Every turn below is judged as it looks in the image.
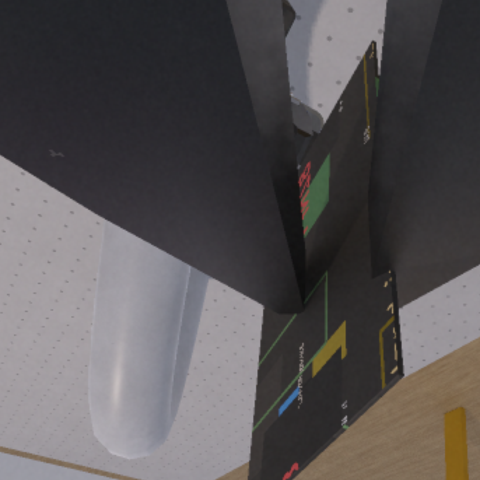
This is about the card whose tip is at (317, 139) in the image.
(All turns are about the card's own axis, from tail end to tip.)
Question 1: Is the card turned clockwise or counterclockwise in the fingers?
Clockwise

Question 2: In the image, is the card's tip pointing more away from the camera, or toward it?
Away
